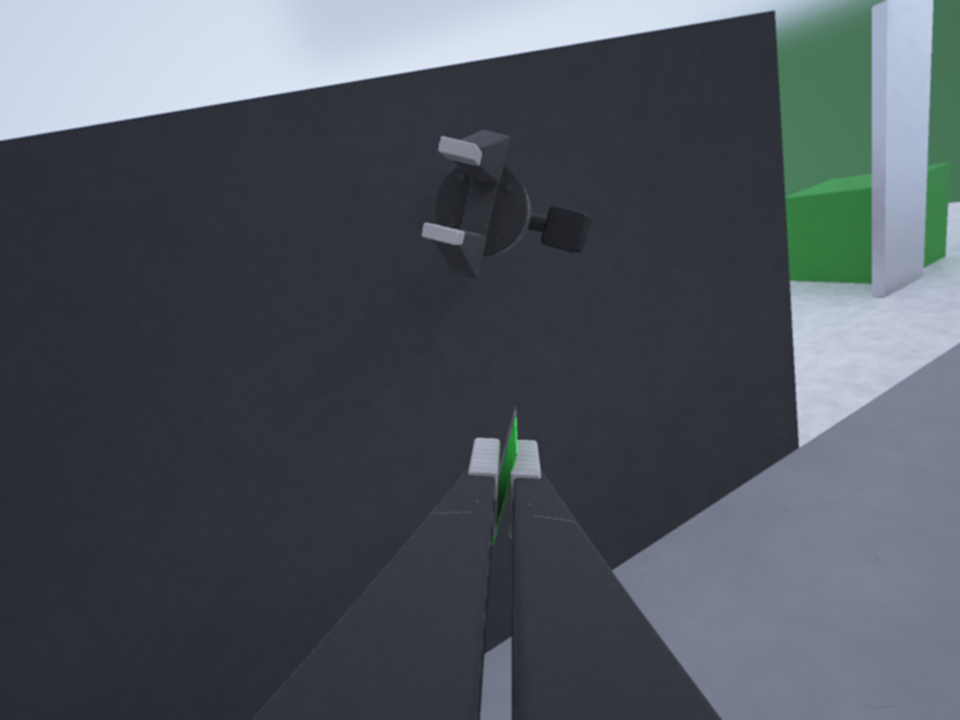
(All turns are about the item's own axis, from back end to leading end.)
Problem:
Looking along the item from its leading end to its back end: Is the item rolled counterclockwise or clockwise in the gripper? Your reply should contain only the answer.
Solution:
counterclockwise
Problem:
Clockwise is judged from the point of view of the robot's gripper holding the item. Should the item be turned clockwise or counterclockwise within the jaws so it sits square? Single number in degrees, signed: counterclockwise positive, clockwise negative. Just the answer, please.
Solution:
11
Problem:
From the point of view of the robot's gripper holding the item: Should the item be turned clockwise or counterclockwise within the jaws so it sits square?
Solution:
counterclockwise
